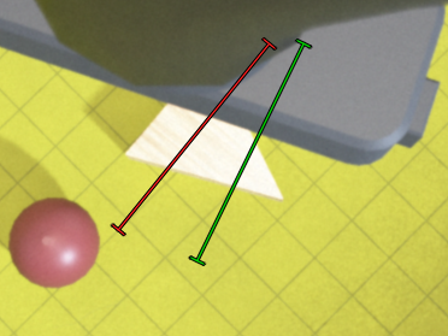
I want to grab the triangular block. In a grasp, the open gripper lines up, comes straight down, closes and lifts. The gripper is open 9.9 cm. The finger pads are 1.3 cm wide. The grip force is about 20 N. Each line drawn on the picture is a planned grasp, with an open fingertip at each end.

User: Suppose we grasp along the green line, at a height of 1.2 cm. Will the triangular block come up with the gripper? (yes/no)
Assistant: yes
